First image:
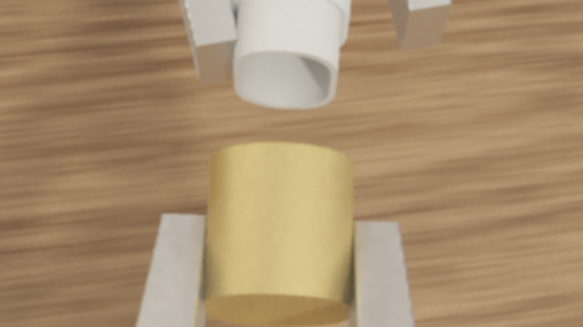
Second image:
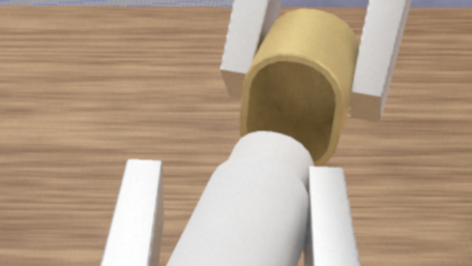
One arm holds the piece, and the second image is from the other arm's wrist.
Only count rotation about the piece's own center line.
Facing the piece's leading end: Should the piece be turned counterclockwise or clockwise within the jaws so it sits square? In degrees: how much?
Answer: counterclockwise, 2 degrees

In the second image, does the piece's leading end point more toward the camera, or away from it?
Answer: toward
